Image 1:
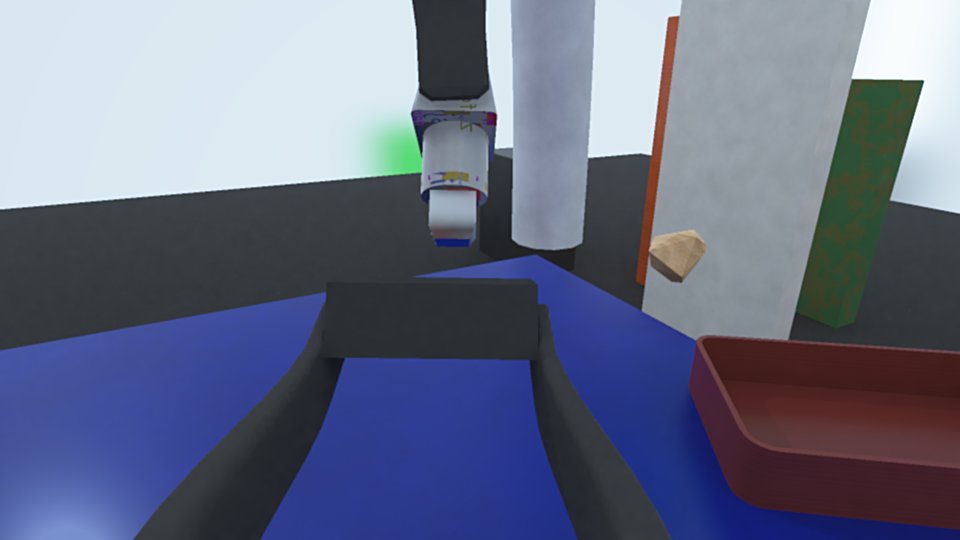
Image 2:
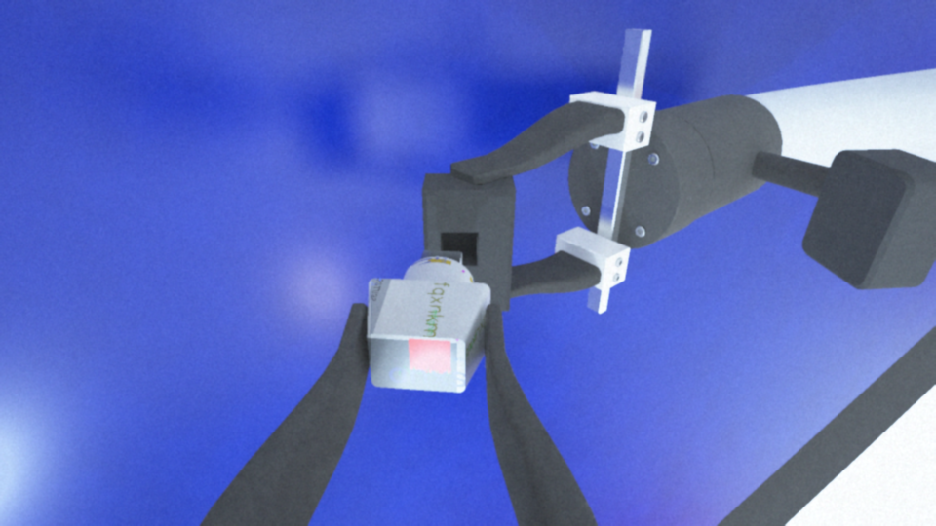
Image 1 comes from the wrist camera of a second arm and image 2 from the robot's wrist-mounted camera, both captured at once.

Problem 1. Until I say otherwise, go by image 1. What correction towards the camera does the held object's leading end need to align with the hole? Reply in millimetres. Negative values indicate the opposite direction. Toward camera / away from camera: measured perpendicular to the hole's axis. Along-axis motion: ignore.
4.6

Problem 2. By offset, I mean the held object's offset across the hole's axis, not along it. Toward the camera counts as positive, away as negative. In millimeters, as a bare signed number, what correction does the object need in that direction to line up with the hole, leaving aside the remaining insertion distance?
4.6

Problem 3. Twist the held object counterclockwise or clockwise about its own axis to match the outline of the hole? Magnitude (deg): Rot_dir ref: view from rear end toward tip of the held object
0 degrees

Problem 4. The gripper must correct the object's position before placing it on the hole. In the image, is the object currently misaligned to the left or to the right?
To the right

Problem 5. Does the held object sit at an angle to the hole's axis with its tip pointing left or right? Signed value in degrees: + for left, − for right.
1

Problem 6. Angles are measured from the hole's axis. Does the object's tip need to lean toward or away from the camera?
It needs to lean away from the camera.

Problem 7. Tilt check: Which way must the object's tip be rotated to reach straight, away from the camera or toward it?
The tip must be rotated 5° away from the camera.
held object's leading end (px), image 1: (452, 242)
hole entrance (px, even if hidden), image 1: (448, 283)
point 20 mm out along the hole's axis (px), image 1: (450, 207)
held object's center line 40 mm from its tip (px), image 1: (457, 105)
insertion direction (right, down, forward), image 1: [-0.01, 0.99, -0.11]
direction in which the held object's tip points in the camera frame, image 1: [-0.02, 0.98, -0.19]
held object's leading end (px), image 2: (444, 263)
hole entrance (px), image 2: (459, 249)
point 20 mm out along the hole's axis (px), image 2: (458, 279)
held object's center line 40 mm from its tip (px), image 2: (423, 338)
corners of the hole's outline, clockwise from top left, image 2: (440, 232), (477, 232), (477, 265), (441, 265)
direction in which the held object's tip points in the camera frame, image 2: [0.09, -0.47, 0.88]
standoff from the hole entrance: 11.4 mm
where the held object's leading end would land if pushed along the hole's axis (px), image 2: (445, 247)
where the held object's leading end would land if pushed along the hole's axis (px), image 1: (451, 285)

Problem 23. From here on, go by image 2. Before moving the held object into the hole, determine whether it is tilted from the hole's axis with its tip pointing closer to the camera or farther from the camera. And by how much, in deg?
0 degrees

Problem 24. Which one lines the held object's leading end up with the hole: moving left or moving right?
right

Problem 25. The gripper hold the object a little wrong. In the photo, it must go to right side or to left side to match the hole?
Right side
